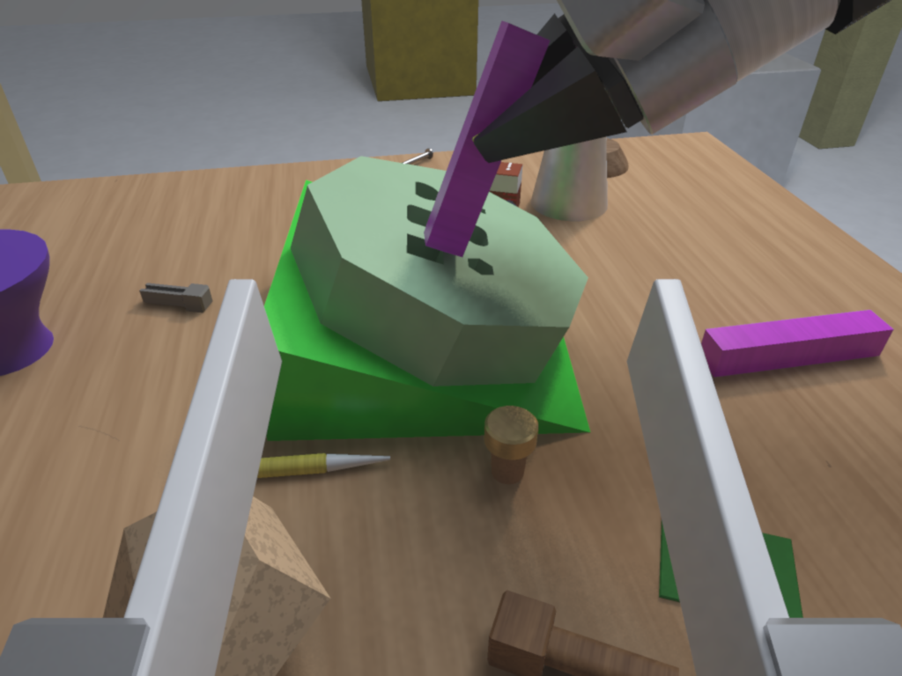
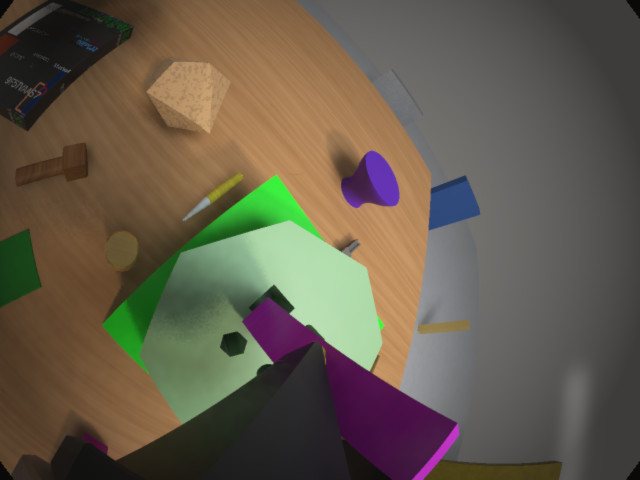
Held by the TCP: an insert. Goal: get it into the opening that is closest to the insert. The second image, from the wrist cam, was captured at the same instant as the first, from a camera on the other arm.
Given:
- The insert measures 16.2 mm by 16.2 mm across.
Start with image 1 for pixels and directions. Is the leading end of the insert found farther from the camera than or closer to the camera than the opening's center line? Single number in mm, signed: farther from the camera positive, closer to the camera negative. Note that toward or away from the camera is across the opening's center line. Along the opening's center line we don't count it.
+1.9
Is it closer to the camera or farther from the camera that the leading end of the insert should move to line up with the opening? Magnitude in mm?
1.9 mm closer
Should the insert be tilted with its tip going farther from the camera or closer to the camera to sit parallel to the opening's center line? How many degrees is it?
10° farther
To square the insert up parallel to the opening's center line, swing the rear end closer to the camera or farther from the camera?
Closer
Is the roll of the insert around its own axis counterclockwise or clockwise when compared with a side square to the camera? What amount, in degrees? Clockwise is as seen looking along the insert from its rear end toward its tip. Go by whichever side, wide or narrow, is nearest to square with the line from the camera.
11° counterclockwise
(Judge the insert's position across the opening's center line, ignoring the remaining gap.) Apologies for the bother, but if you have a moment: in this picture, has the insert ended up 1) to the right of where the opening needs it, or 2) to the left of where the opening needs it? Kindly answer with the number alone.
1
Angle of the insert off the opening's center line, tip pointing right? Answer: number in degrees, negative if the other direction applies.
+2
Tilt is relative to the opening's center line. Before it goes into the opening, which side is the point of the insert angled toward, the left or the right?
It's angled toward the right.
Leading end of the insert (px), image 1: (442, 244)
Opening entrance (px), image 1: (425, 248)
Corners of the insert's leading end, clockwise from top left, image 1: (423, 232), (458, 243), (462, 257), (425, 245)
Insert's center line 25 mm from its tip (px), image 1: (464, 189)
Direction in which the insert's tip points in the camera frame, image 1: [-0.35, 0.84, 0.42]
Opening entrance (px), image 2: (272, 308)
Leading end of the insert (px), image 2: (265, 320)
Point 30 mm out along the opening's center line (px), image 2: (296, 327)
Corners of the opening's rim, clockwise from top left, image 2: (248, 307), (274, 284), (295, 308), (271, 331)
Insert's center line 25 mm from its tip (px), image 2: (291, 346)
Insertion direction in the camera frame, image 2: [-0.47, 0.02, 0.88]
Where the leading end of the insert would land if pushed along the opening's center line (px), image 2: (263, 318)
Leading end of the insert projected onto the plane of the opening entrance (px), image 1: (439, 252)
